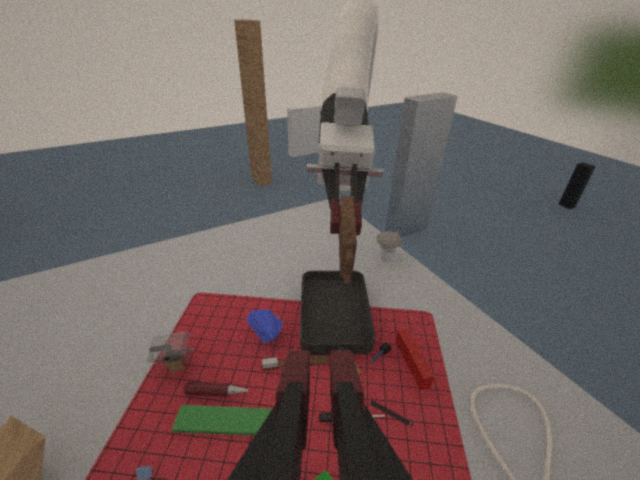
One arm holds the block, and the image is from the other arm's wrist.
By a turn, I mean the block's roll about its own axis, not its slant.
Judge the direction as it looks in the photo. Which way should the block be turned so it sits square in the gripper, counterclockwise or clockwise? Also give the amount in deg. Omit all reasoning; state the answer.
2 degrees clockwise
